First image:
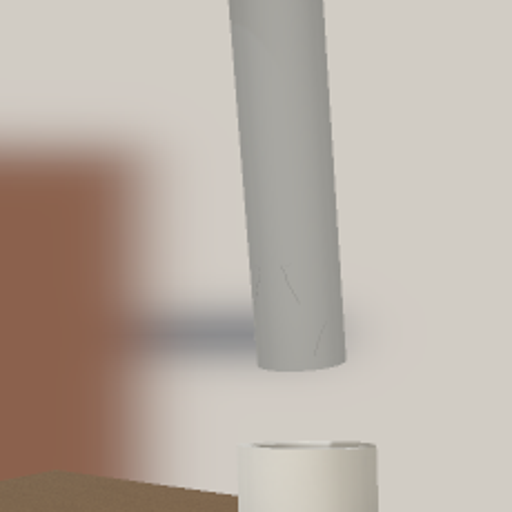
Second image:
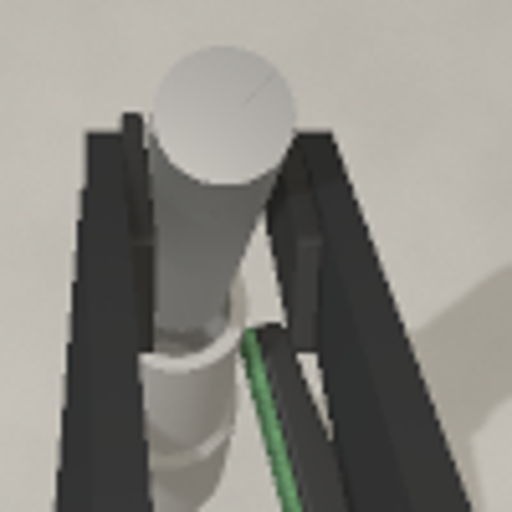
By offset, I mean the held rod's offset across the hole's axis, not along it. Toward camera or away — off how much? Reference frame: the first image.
2 mm toward the camera.
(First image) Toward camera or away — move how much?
2 mm away from the camera.
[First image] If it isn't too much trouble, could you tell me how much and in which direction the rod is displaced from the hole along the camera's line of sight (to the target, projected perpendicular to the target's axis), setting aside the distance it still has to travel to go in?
2 mm toward the camera
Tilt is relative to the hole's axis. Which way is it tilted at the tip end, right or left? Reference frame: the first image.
right
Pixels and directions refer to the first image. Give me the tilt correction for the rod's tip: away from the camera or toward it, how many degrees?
Toward the camera, 13°
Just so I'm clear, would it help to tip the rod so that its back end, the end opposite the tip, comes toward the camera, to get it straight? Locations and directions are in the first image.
No
